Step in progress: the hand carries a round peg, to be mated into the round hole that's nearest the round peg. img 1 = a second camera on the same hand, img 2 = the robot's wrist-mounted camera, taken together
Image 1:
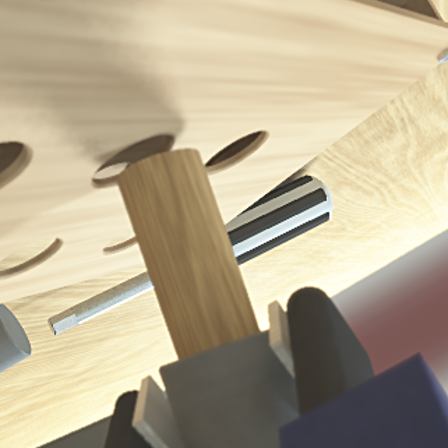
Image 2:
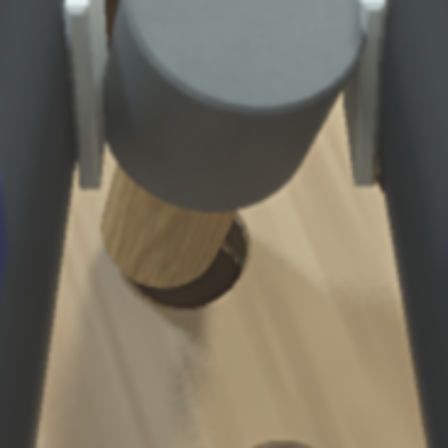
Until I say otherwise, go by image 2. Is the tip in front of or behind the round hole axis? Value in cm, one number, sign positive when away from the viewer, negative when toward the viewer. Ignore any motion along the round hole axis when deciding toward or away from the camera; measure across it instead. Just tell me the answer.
0.2

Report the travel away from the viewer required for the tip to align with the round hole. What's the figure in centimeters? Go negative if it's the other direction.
-0.2

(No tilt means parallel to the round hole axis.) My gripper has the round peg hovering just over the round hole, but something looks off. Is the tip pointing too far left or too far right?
Too far left.

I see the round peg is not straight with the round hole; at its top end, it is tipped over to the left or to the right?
It is tipped to the right.

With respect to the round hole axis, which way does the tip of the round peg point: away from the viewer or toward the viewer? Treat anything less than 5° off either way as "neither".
neither

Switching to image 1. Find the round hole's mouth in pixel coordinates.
[133, 162]

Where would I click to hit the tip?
[157, 166]

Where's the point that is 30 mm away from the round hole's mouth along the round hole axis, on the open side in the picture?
[223, 322]

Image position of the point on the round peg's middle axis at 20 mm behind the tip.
[197, 282]

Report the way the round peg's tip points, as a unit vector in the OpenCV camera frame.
[-0.33, -0.95, -0.01]

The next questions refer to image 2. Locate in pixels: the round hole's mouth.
[186, 247]

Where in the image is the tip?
[161, 228]

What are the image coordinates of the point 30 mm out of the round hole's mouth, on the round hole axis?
[177, 137]

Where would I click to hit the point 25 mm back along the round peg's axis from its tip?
[195, 138]

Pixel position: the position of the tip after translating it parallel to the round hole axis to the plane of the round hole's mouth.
[162, 236]

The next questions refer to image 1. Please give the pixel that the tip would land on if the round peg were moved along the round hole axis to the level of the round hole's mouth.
[150, 153]

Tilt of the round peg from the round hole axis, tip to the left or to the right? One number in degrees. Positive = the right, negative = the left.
10.6

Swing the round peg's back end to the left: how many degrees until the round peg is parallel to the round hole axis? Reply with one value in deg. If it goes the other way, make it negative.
-10.6
